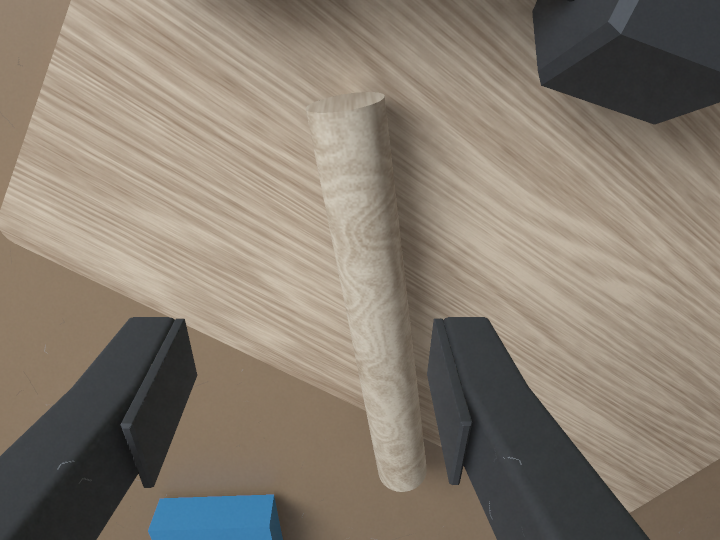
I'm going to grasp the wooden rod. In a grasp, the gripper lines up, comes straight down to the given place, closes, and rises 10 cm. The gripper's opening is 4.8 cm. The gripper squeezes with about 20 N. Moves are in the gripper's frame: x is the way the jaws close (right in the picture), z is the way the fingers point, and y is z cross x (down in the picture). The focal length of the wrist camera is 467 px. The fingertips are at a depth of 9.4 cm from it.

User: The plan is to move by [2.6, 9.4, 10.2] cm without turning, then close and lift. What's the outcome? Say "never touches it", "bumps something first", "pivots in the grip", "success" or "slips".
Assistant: success

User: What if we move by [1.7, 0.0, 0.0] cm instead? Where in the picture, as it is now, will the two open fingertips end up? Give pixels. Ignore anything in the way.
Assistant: [274, 348] and [510, 347]
